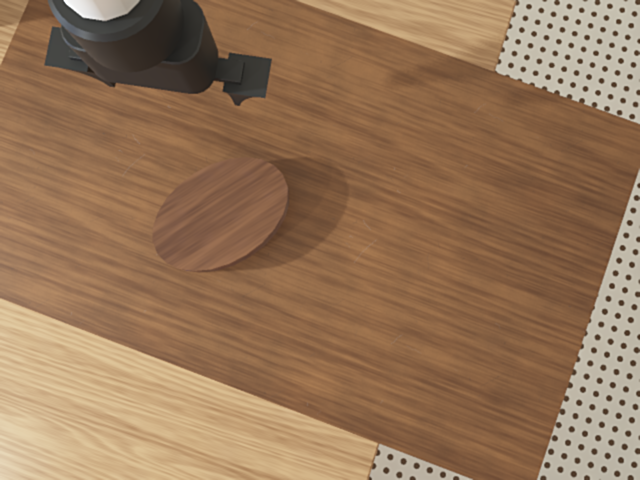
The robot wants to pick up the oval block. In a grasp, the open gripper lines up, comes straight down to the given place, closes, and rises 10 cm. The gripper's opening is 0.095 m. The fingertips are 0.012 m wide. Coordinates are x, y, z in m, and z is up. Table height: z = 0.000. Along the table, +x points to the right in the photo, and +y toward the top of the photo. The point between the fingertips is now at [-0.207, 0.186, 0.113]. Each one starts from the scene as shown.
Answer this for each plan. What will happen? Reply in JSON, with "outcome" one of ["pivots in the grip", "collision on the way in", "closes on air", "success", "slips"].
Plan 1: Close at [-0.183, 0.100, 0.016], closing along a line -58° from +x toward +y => {"outcome": "success"}
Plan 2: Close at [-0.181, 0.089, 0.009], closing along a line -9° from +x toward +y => {"outcome": "collision on the way in"}
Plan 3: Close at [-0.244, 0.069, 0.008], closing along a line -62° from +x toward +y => {"outcome": "slips"}
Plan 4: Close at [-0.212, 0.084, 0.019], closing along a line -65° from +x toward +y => {"outcome": "success"}
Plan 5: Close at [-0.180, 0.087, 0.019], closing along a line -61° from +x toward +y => {"outcome": "collision on the way in"}
